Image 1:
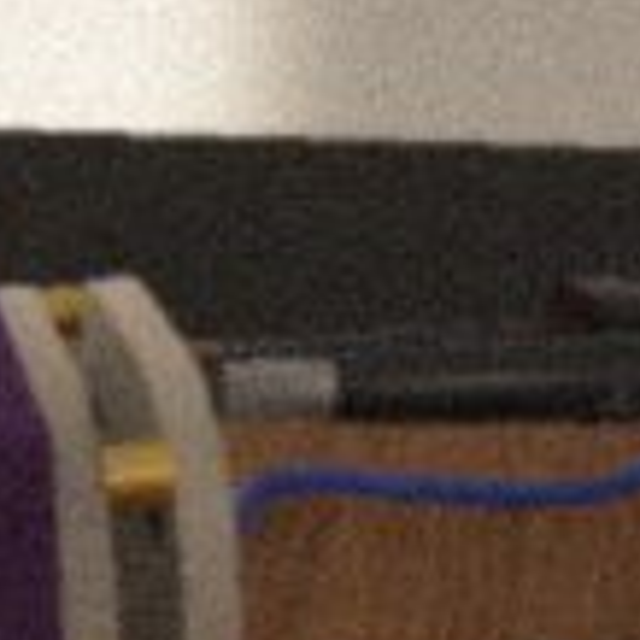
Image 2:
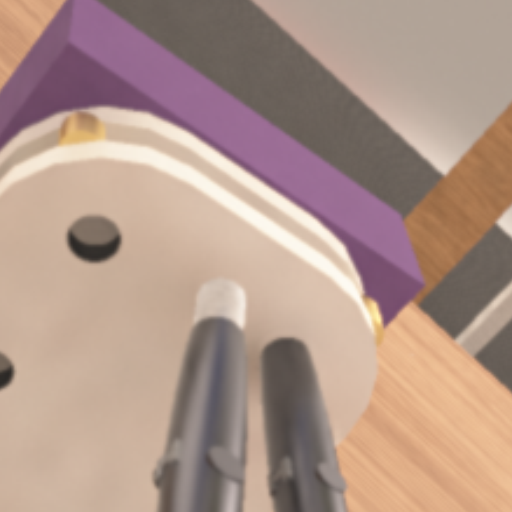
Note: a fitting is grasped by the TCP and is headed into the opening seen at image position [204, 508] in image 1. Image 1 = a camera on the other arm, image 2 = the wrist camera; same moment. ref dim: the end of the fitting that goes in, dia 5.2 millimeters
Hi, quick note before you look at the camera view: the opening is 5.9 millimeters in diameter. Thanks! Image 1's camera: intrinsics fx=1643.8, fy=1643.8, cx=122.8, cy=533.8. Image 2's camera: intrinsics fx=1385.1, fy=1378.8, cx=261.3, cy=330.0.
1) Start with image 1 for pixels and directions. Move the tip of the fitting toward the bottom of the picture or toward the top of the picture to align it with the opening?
down
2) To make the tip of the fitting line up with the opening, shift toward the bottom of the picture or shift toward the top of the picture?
down
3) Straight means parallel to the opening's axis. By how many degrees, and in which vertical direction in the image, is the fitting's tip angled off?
3° up
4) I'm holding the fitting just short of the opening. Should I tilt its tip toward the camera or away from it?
Toward the camera.
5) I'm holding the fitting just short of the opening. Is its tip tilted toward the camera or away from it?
Away from the camera.
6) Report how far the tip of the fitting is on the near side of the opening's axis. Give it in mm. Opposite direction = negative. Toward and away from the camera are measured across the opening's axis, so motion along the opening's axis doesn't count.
-10.9
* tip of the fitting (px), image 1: (223, 393)
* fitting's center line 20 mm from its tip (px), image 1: (449, 385)
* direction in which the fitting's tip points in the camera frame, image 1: [-1.00, 0.04, -0.07]
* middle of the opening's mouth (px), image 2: (94, 239)
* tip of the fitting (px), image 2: (221, 298)
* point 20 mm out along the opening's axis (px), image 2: (88, 336)
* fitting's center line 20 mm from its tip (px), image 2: (211, 396)
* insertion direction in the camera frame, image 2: [-0.07, -0.53, 0.85]
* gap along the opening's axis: 5.0 mm
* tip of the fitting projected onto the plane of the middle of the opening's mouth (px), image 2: (219, 275)
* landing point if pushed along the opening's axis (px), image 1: (167, 399)
